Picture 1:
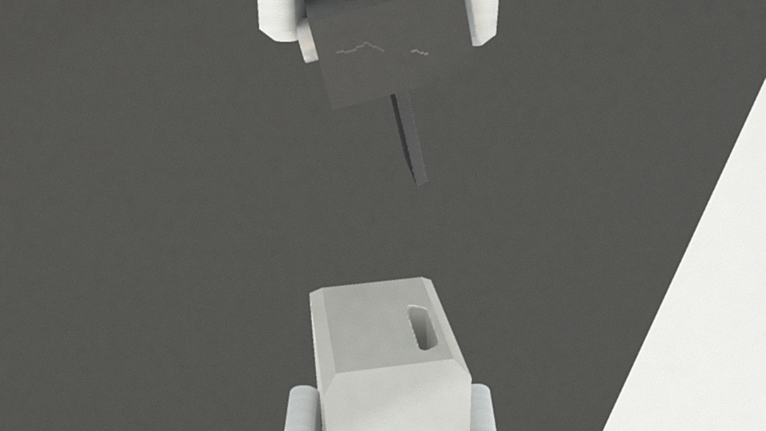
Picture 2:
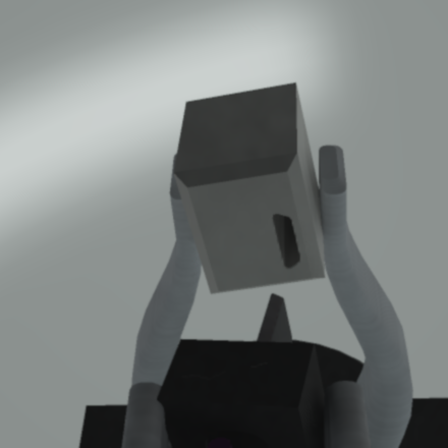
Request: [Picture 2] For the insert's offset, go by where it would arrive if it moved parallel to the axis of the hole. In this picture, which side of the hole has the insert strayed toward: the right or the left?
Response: It has strayed toward the left.
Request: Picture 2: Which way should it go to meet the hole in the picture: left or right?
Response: Right
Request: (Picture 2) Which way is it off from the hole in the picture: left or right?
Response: Left
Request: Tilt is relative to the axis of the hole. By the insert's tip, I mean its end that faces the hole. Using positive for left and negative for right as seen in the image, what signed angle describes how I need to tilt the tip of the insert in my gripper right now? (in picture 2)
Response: 11°
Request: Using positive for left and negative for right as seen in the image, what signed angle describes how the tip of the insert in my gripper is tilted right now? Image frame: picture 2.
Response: -11°
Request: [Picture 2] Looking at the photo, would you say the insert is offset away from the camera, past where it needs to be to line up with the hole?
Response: No
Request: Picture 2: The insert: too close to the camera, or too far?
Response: Too close
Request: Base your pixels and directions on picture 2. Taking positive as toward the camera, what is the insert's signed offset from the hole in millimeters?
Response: +4.7 mm
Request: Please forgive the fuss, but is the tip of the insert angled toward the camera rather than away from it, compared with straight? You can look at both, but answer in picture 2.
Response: Yes
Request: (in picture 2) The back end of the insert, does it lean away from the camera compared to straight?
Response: Yes
